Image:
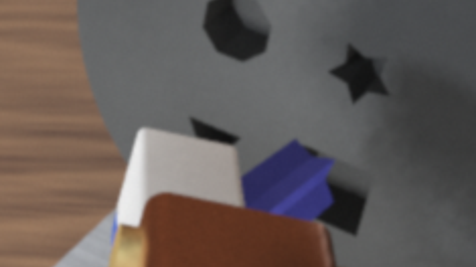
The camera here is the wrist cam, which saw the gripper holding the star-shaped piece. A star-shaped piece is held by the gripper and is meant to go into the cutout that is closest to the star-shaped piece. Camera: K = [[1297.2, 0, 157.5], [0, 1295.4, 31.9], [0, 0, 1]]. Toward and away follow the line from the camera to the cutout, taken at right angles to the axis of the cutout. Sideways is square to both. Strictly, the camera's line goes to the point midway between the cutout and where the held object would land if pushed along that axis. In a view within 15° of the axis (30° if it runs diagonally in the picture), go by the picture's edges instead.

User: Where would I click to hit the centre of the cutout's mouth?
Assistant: (361, 74)

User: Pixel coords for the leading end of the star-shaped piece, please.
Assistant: (305, 174)

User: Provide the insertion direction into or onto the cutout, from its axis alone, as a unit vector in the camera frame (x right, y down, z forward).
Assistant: [0.46, -0.35, 0.81]

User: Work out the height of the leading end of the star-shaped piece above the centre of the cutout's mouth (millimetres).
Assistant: 30.8

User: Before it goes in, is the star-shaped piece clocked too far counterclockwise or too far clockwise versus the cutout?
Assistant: clockwise

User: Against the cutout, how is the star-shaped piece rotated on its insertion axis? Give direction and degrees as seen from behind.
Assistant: Clockwise 4.0°

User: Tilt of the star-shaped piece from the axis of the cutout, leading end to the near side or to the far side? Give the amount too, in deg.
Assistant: 7.4 degrees to the far side

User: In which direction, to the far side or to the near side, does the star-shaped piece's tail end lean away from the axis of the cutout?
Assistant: near side

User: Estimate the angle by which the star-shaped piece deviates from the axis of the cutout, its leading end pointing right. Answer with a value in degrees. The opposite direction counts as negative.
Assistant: +5.6

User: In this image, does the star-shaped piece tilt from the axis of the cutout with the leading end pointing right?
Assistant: yes
